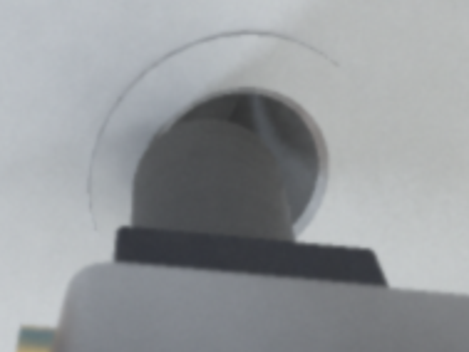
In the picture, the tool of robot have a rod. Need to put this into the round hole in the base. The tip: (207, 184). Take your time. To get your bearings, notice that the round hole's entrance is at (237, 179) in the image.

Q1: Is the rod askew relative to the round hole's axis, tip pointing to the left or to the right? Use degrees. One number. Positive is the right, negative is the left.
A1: 13
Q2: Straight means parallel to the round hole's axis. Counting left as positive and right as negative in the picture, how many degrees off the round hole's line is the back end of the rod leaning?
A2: 13°
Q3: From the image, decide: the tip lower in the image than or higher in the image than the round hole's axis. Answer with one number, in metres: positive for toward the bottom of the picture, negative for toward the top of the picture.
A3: -0.001
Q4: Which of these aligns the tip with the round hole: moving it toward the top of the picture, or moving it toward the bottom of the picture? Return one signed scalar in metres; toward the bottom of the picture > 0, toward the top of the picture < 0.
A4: 0.001
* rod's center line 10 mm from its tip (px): (209, 217)
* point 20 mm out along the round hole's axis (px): (287, 248)
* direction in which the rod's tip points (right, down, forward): [0.00, -0.42, 0.91]
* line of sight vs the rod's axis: 22°
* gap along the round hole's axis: 0.003 m
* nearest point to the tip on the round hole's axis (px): (243, 188)
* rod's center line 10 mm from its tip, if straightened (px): (229, 218)
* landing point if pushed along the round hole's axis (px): (201, 176)
